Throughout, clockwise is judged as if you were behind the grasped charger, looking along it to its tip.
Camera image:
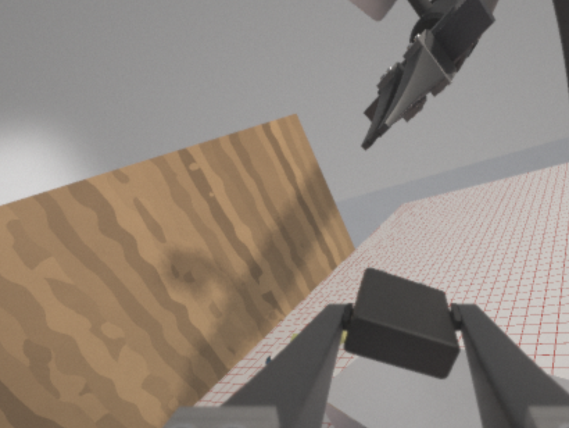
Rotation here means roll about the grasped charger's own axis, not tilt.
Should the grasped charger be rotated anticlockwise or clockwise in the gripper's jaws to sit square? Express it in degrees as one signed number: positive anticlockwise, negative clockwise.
+19

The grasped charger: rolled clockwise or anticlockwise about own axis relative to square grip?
clockwise
